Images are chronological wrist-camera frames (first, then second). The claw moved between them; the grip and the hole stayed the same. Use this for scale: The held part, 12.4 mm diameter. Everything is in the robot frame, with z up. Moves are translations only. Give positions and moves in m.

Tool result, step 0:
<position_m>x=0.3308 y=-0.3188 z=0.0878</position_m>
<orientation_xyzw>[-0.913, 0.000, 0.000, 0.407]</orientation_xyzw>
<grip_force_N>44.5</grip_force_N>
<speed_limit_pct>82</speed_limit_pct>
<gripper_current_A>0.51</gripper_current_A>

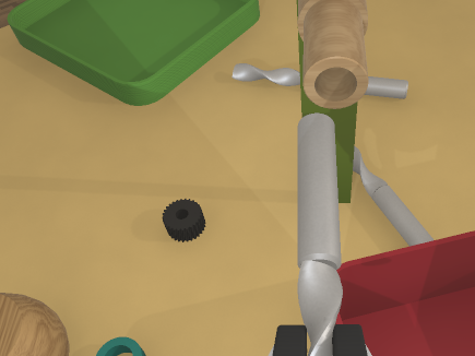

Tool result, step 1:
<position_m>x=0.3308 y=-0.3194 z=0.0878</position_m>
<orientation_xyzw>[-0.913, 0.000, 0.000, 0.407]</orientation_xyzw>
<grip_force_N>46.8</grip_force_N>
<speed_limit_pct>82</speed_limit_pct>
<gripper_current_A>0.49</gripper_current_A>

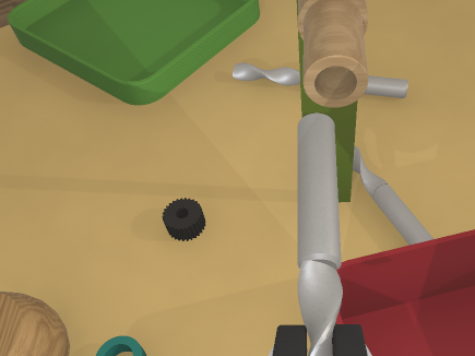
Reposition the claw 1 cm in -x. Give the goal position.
x=0.3208 y=-0.3194 z=0.0878
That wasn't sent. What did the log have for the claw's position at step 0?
x=0.3308 y=-0.3188 z=0.0878
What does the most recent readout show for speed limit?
82%
